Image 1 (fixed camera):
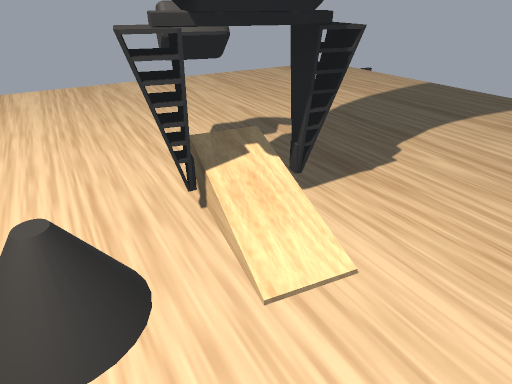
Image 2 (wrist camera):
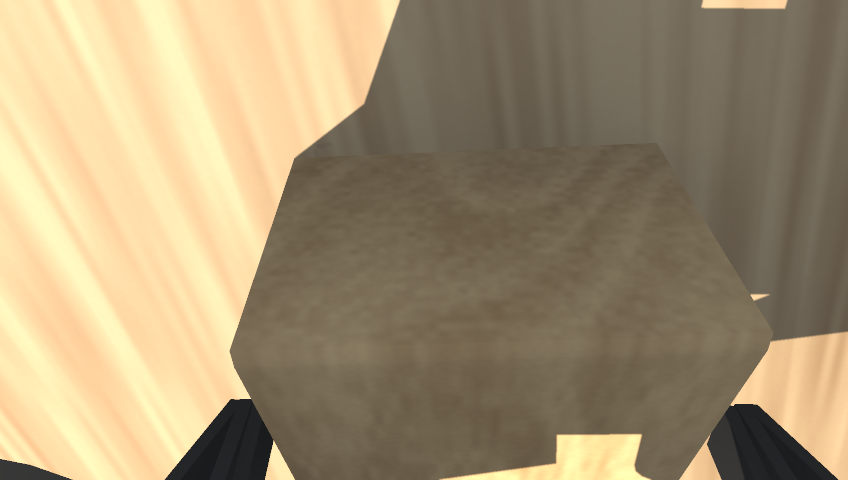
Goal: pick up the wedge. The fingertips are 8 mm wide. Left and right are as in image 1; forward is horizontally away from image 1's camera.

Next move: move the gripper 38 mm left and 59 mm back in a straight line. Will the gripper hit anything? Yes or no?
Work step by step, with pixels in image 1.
Path of the gripper's tip: [245, 178] to [156, 240]
Height above the table: 15 mm to 15 mm
After 10 mm, a finger hits the wedge at [286, 179].
Answer: Yes
